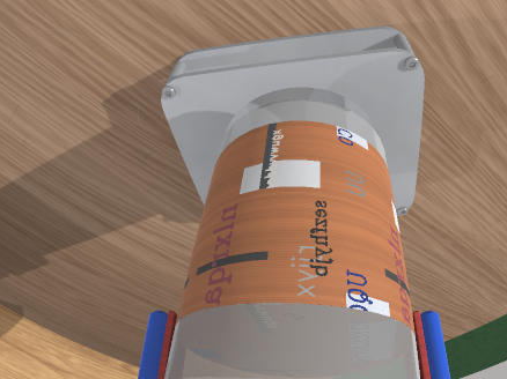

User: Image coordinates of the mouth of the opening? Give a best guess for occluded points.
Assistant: x=301, y=152
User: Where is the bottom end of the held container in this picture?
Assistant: x=302, y=163
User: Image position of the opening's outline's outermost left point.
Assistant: x=224, y=153
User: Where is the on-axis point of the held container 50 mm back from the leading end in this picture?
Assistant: x=297, y=286
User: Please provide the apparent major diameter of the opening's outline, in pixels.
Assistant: 153 px
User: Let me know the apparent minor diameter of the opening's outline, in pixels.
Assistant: 114 px
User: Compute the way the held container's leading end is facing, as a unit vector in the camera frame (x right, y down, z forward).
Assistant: [0.04, -0.58, 0.82]
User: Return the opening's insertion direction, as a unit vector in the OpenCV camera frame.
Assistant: [0.00, -0.57, 0.82]
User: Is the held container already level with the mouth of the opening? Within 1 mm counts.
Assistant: no
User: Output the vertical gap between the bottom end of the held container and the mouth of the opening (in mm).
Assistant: 18 mm
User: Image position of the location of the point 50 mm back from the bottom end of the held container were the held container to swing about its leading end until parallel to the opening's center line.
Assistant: x=304, y=286
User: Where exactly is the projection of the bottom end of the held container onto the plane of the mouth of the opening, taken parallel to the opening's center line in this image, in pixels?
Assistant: x=301, y=131
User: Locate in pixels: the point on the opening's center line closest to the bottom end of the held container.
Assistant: x=301, y=184
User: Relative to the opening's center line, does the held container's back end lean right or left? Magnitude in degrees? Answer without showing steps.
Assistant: left, 2°
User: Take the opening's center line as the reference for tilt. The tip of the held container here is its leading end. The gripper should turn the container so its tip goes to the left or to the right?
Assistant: So the tip goes to the left.
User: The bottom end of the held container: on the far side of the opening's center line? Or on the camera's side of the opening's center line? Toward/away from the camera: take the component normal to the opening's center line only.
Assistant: camera's side
